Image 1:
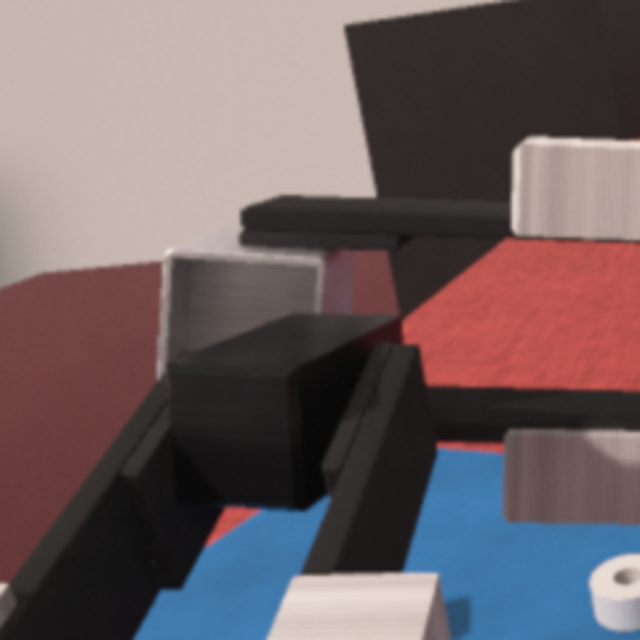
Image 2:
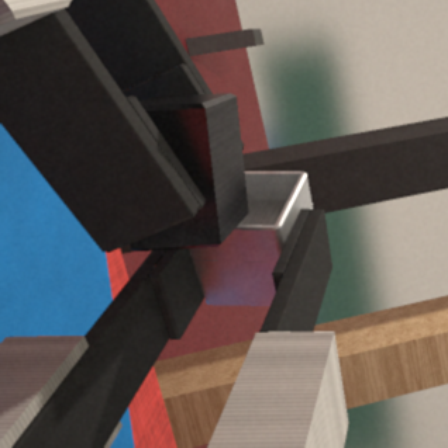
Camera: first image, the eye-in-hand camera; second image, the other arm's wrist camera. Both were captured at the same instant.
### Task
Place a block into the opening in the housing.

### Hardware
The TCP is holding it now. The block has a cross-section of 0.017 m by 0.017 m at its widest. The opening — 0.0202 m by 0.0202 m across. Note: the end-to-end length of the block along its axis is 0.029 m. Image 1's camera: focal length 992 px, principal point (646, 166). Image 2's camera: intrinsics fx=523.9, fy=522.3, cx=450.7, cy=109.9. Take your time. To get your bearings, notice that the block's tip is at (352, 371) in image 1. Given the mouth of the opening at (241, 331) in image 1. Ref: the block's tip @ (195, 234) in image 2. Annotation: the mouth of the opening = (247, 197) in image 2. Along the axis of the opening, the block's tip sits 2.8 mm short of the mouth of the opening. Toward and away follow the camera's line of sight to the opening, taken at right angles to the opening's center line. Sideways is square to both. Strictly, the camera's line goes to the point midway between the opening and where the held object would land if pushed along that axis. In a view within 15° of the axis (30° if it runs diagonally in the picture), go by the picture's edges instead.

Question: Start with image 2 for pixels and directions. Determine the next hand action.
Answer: Swing the block's back end 8.1° to the left and 16.4° nearer to the camera, pivoting on its tip. Twist it 6.8° clockwise, as seen from its back end. Move the block 12 mm to the right and 12 mm further from the camera. Then push it straight in.
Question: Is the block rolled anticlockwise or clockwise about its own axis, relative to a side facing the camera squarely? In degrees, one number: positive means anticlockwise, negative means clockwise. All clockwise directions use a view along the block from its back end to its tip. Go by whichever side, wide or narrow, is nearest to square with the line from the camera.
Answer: -24.3
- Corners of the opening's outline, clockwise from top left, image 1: (171, 257), (317, 266), (308, 403), (164, 395)
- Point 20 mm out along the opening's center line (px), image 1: (193, 369)
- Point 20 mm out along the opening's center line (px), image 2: (229, 124)
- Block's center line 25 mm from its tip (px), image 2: (180, 116)
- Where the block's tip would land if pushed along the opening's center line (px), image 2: (198, 244)
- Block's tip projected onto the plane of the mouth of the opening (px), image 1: (356, 365)
